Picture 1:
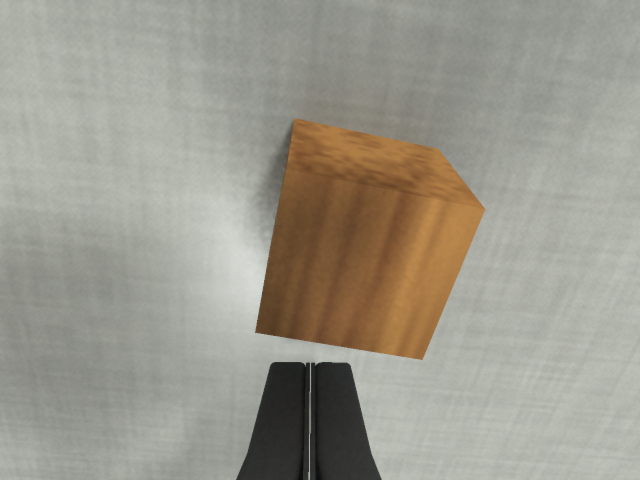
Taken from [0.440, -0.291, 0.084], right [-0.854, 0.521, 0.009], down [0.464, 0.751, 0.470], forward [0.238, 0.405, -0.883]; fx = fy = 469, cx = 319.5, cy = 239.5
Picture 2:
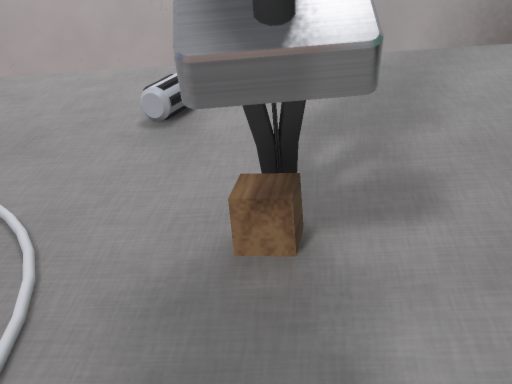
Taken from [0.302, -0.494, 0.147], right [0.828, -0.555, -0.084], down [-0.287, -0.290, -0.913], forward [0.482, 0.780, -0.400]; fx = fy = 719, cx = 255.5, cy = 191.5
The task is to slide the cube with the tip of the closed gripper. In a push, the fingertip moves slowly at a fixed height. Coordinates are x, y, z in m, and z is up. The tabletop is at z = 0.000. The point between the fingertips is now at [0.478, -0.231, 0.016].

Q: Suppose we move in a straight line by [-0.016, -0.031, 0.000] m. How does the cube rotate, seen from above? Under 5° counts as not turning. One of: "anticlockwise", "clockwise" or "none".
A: clockwise
